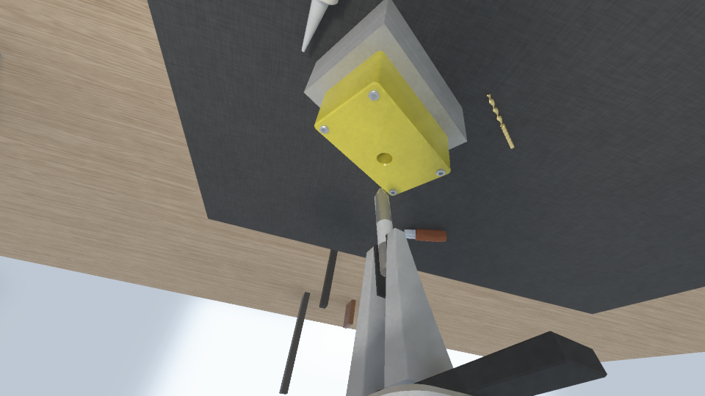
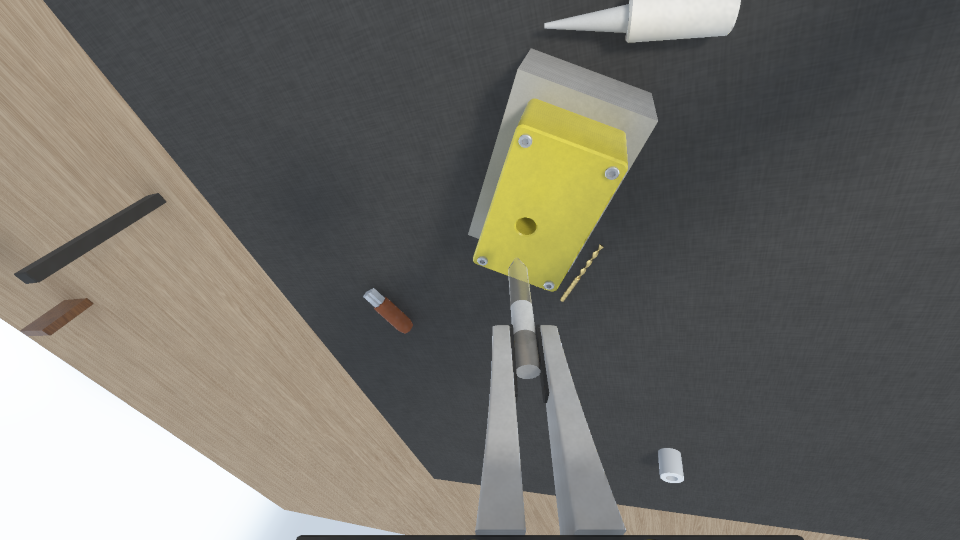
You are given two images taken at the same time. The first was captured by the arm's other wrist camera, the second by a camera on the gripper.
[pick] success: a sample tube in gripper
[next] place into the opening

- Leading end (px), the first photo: (380, 189)
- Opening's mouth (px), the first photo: (384, 159)
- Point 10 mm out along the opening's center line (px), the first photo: (383, 170)
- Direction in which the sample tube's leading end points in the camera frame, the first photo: [0.00, -0.67, 0.74]
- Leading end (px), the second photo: (516, 259)
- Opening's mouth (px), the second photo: (525, 227)
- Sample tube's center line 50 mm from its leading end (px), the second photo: (525, 351)
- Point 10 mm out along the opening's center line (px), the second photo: (522, 239)
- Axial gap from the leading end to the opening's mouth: 0.0257 m
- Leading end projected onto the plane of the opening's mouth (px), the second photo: (525, 226)
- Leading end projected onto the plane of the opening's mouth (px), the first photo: (383, 159)
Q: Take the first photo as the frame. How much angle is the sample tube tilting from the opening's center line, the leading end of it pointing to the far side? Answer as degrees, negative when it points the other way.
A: 12
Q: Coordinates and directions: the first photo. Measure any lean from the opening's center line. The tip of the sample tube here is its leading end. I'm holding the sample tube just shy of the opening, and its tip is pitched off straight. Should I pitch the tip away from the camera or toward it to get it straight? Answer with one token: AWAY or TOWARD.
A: TOWARD
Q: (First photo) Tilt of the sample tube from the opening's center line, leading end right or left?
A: Left
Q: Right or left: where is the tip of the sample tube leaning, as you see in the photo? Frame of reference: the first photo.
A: left
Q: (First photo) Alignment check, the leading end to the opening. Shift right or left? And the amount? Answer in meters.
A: Right, 0.0005 m
